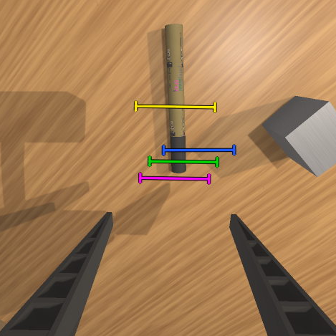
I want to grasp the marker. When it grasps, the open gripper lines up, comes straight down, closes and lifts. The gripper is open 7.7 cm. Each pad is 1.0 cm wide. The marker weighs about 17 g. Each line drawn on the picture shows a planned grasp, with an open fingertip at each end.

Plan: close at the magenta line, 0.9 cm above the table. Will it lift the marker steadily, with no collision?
No
